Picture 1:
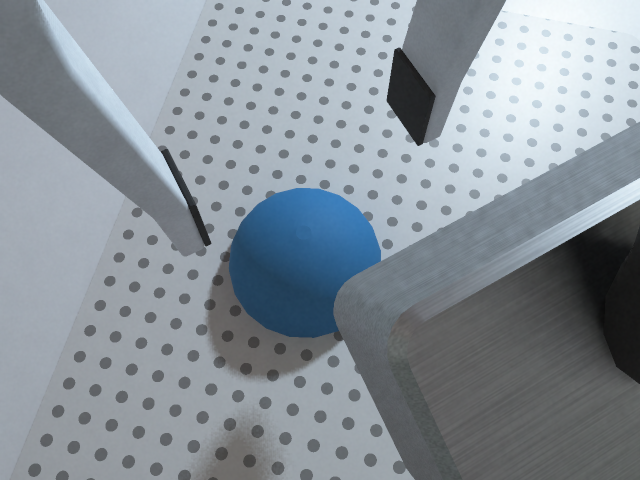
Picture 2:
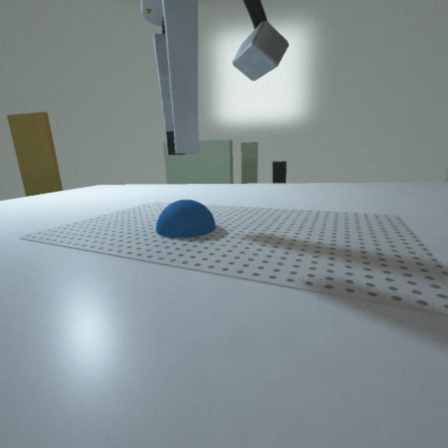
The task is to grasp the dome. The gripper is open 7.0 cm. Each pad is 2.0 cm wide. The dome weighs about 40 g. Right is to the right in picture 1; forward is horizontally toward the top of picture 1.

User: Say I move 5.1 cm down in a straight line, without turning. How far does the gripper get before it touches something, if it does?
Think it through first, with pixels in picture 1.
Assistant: Path of the gripper's tip: (303, 169) to (306, 237)
Height above the table: 7.8 cm to 2.6 cm
Nothing is in the way.
Answer: All the way
